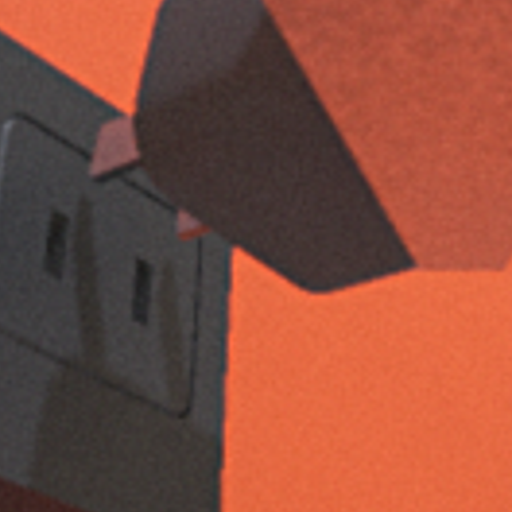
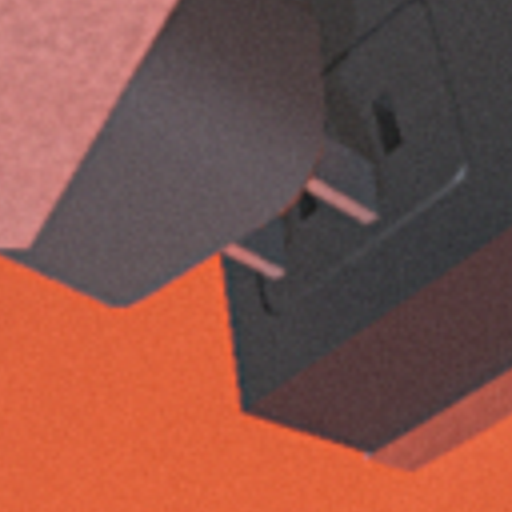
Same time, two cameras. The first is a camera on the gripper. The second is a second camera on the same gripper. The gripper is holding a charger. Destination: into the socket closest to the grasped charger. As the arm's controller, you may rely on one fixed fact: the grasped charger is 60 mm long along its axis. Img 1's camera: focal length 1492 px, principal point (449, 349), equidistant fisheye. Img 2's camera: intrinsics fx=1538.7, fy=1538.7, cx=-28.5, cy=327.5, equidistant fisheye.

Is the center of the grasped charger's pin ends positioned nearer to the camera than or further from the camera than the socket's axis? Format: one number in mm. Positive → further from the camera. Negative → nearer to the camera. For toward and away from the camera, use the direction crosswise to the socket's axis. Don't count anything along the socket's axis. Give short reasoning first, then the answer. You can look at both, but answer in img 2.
Img 2: tip at (326, 223), socket at (345, 155)
Img 1: tip at (140, 185), socket at (100, 269)
Let g be the gap along the axis, d the offset away from img 2's camera, and s the offset downward in img 2
s ≈ 7.1 mm
In img 2 it looks -1.2 mm out along the axis: 0.79 g + 0.61 d - 0.02 s = -1.2
In img 1 it looks -6.6 mm across the axis (down is positive): 1.0 d - 0.04 s = -6.6
Solving: g = 3.5 mm, d = -6.3 mm
So: -6.3
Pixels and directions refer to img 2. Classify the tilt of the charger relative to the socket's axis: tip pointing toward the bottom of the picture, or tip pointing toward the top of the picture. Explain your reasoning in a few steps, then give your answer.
Tip at (326, 223)
20 mm back along its center line: (175, 138)
If it were straight, that would be at (169, 156)
The difference has a component of 18.1 px toward the top of the picture
At about 10.79 px/mm, that's 18.1 / 10.79 = 1.7 mm
Its rear end leans asin(1.7 / 20) = 5° that way, so its tip points toward the bottom of the picture
So: Down
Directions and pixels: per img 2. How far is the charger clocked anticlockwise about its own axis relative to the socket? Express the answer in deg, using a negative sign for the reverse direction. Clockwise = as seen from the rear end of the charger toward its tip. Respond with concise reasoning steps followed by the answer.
Across its tip, its midline runs from (277, 254) to (378, 191)
Matched to the socket, that would run from (277, 258) to (377, 187)
So it's rolled about 4° clockwise
So: -4
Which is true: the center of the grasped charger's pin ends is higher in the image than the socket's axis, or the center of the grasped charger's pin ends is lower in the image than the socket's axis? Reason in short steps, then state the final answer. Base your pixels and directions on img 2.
Tip at (326, 223), socket at (345, 155)
Gap along the axis ≈ 3.6 mm
Pushed straight in, it lands at (351, 234)
Its miss has a component of 69.1 px toward the bottom of the picture
Scale that way ≈ 9.75 px/mm
Offset = 69.1 / 9.75 = 7.1 mm
So: Lower
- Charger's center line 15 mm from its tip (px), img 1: (244, 145)
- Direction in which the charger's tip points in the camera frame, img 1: [-0.81, 0.20, 0.55]
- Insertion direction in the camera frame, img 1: [-0.84, 0.25, 0.48]
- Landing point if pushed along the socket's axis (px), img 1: (116, 196)
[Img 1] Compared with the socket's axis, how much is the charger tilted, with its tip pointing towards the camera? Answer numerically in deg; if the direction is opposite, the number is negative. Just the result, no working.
-5
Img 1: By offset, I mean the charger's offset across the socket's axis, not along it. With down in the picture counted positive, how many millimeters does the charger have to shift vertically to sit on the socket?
6.4 mm
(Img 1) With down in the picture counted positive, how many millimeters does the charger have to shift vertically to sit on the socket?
6.4 mm
